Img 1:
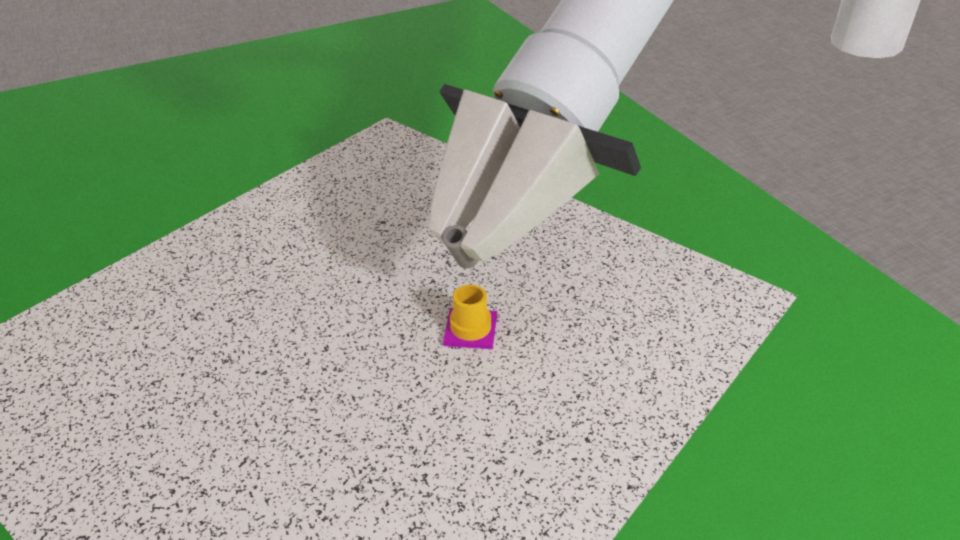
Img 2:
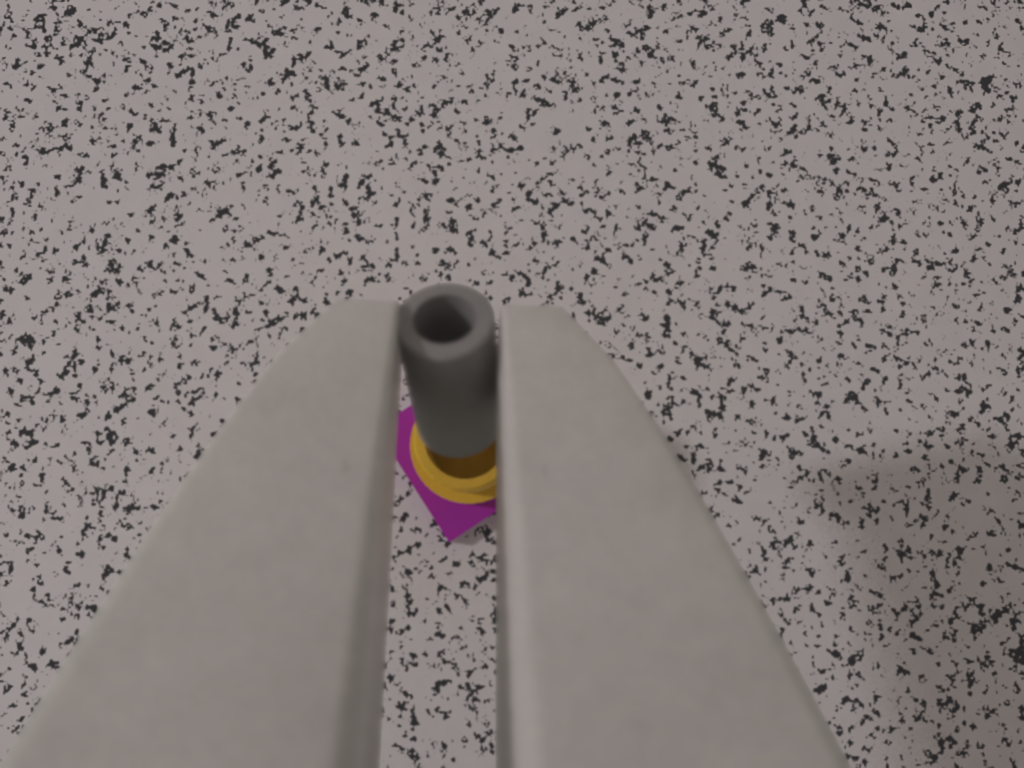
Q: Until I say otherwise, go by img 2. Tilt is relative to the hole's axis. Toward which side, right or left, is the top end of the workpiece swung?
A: left
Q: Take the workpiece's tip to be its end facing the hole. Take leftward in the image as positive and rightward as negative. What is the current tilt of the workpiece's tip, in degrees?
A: -3°
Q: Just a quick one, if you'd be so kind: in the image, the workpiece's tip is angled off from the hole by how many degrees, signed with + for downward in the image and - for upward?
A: +27°
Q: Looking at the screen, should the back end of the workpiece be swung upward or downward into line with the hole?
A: downward
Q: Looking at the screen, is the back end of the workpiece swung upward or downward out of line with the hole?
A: upward
